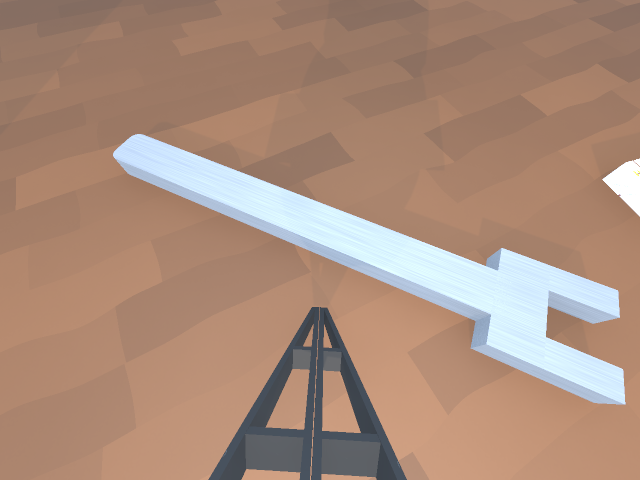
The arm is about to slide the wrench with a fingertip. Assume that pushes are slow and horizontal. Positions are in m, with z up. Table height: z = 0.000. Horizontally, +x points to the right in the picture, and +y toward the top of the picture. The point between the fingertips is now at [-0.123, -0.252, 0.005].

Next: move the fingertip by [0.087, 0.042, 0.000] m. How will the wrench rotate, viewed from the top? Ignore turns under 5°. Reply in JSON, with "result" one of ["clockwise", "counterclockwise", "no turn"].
{"result": "counterclockwise"}

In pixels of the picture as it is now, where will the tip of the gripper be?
[503, 225]

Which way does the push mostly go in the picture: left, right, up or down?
right
